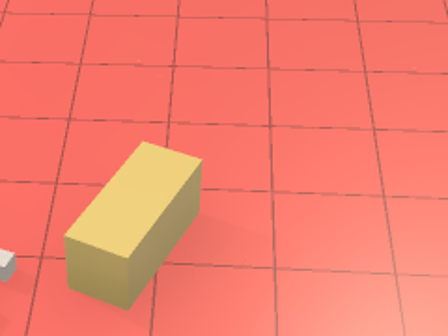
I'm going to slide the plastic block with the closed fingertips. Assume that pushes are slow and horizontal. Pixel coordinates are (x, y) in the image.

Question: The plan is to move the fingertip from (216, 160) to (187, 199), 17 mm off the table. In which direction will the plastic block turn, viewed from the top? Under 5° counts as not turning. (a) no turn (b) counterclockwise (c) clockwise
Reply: c
